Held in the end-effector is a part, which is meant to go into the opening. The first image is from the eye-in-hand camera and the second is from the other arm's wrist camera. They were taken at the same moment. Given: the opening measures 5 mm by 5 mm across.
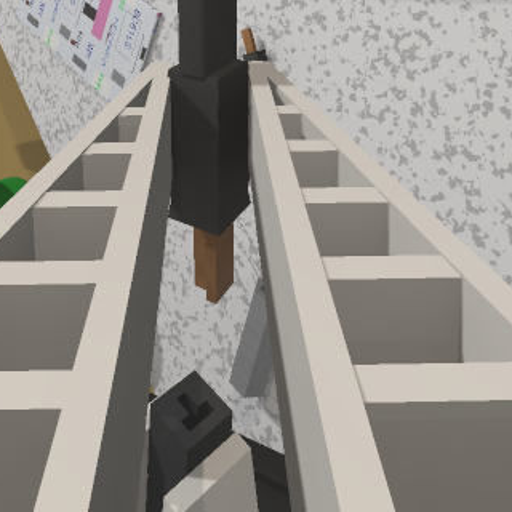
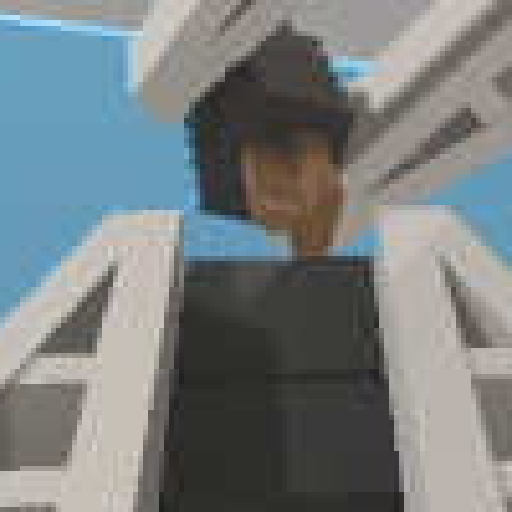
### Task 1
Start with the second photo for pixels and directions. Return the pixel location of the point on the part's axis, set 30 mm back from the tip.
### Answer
(253, 86)

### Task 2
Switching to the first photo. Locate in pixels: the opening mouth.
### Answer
(191, 407)

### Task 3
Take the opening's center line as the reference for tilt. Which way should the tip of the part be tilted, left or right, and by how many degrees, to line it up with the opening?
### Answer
Left, 4 degrees

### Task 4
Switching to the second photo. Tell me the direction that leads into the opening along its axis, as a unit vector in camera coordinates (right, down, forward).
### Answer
[0.03, 0.12, -0.99]

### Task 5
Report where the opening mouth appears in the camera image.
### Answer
(279, 345)

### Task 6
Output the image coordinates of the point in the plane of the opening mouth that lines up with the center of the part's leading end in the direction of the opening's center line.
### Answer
(301, 373)

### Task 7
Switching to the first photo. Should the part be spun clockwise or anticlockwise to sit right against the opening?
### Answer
clockwise

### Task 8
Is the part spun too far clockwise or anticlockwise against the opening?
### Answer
anticlockwise

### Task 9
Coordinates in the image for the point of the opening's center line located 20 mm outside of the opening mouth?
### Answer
(198, 292)

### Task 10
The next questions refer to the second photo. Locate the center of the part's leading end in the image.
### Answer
(296, 225)

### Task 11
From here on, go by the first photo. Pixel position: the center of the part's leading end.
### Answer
(210, 288)

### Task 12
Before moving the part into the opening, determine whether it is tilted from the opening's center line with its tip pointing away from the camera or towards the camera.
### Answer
Towards

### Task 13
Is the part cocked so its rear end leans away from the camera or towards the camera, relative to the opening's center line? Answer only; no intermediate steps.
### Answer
Away

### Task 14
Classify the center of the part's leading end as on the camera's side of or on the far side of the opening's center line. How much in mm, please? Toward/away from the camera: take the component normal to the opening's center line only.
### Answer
Far side, 0.2 mm

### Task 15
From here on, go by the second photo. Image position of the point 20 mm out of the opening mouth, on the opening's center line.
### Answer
(278, 205)

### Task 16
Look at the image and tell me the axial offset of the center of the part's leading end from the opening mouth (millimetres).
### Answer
20.6 mm

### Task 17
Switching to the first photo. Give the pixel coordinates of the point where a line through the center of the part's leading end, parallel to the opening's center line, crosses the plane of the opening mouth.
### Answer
(203, 406)
